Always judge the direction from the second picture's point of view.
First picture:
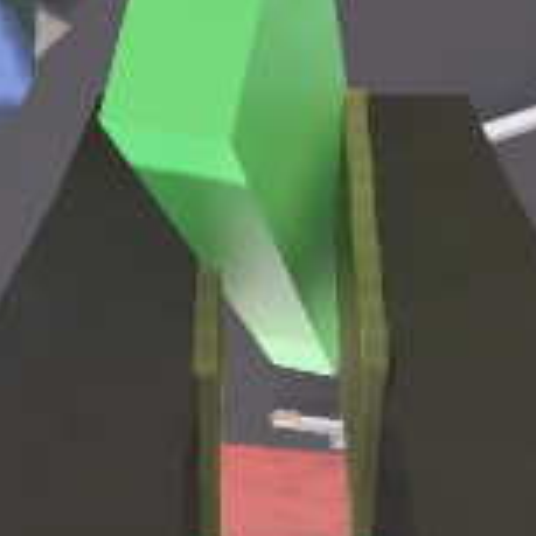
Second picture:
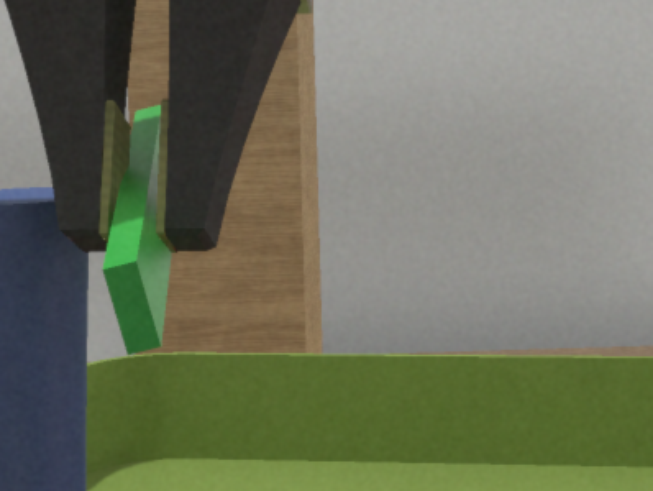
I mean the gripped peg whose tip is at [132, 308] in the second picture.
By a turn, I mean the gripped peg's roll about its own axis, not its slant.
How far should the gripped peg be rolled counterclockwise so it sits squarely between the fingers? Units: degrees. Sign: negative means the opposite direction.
-12
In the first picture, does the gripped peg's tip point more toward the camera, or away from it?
Away
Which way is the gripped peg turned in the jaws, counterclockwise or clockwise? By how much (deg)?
Counterclockwise, 12°
